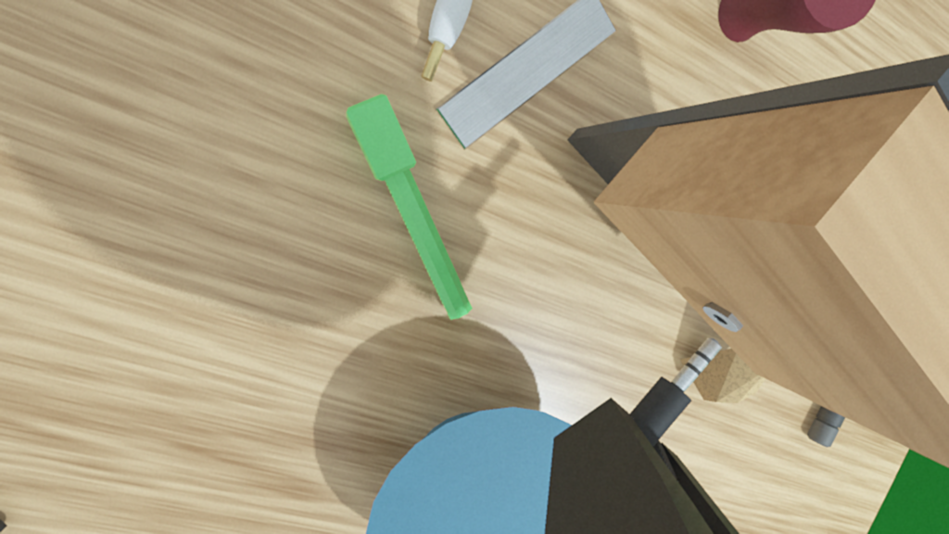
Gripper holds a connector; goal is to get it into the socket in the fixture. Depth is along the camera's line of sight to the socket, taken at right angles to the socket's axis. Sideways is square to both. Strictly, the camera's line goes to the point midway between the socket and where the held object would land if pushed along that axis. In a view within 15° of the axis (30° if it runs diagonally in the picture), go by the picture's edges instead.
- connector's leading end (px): x=715, y=341
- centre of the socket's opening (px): x=720, y=319
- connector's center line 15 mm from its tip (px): x=673, y=391
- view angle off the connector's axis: 78°
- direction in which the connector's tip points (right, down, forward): [0.66, -0.75, 0.03]
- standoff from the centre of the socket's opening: 5.3 mm
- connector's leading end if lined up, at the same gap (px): x=705, y=336
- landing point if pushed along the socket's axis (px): x=730, y=323
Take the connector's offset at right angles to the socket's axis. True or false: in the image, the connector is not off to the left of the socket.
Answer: True
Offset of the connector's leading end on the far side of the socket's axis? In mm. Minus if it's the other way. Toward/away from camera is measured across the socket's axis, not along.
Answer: -2.2
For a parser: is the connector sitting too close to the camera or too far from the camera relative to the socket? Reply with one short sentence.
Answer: It is too close to the camera.
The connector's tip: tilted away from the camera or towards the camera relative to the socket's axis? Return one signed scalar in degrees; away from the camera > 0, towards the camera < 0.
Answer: 0
